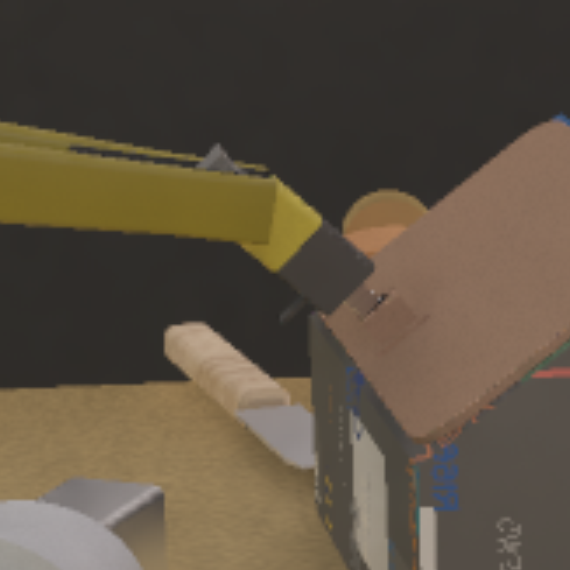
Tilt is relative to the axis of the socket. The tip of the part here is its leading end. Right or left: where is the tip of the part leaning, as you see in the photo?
right
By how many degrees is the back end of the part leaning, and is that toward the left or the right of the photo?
9.9°, toward the left.
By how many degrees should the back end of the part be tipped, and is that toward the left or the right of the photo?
9.9°, toward the right.
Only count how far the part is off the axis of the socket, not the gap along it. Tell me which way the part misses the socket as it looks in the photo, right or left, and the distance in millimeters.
Left, 1.3 millimeters
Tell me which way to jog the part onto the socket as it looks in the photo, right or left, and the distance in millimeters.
Right, 1.3 millimeters
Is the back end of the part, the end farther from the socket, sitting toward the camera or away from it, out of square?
Toward the camera
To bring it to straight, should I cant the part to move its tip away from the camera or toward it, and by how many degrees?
Tip toward the camera, 5.4°
